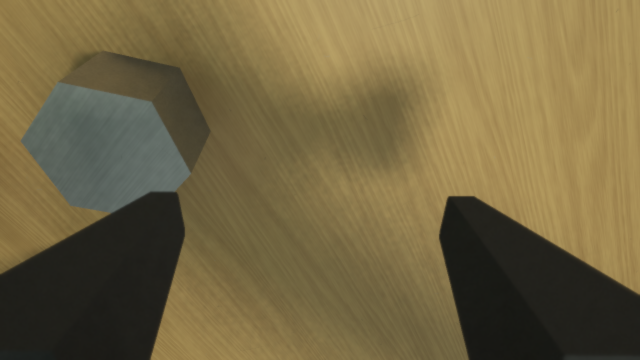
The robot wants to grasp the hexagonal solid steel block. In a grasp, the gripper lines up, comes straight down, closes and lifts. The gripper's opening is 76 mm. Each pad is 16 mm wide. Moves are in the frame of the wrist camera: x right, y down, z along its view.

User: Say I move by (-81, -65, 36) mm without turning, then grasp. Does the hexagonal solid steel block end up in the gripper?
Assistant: No.
